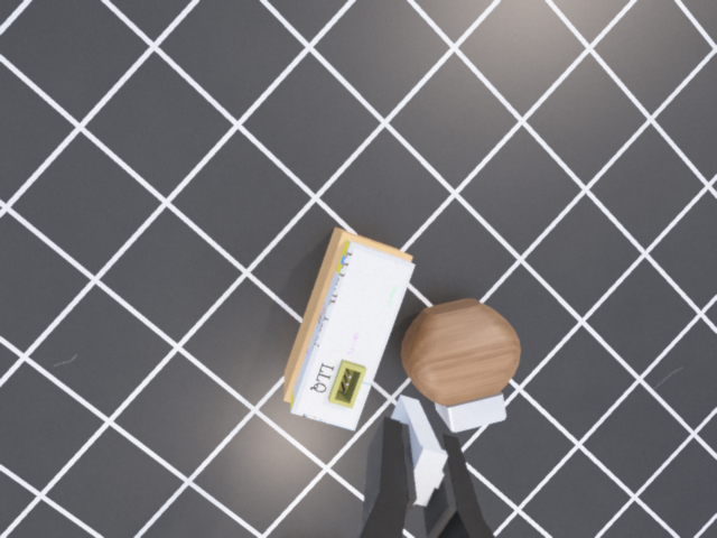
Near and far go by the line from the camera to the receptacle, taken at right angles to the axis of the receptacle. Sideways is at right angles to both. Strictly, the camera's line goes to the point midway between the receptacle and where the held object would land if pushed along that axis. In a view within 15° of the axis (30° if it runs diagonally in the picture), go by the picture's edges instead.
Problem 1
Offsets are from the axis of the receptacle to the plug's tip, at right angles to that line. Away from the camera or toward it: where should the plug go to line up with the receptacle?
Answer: Away from it

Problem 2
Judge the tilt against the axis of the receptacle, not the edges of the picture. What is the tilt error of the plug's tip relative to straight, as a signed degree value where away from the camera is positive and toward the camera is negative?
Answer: -4°

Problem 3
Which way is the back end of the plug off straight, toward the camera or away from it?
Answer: Away from the camera, by 4°.

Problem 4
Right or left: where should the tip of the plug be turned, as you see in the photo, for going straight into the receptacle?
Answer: left

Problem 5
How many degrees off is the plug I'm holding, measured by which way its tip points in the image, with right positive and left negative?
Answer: 3°

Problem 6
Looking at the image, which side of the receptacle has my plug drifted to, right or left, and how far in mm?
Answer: Right, 12.2 mm

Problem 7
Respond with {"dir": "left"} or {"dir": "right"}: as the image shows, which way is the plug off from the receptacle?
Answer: {"dir": "right"}
